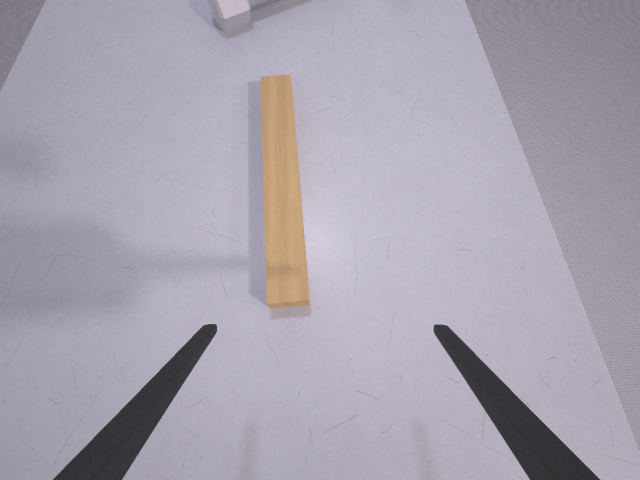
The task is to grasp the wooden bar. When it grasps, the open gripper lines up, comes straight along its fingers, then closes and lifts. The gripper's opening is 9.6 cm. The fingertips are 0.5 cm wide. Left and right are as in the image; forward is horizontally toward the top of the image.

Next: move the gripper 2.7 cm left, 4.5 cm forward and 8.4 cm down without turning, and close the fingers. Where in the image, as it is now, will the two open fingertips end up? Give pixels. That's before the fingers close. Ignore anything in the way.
(225, 280) and (351, 280)

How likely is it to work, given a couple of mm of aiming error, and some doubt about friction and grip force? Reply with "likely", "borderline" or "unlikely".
likely

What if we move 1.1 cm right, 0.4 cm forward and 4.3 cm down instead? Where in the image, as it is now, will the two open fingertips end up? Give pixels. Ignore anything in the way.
(260, 330) and (426, 331)

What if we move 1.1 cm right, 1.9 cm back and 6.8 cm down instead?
(266, 373) and (419, 373)
